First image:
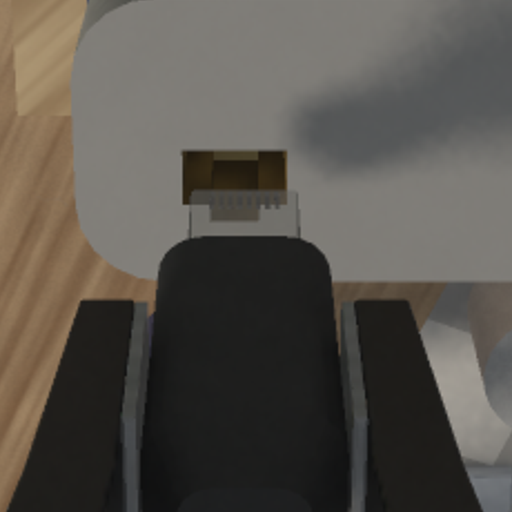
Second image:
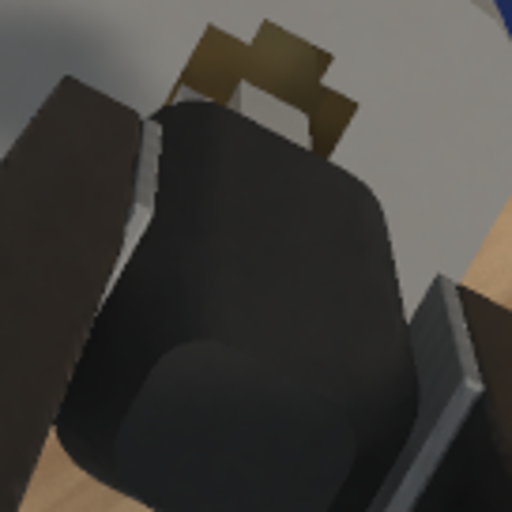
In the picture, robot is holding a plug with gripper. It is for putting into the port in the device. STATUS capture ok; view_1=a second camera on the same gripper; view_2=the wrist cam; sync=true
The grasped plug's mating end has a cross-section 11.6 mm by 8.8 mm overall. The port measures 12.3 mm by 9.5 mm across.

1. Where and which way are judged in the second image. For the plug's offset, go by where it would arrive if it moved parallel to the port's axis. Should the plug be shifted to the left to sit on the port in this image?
No

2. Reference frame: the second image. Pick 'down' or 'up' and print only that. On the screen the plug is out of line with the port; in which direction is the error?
down

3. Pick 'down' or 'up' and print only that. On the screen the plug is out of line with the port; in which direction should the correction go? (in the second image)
up
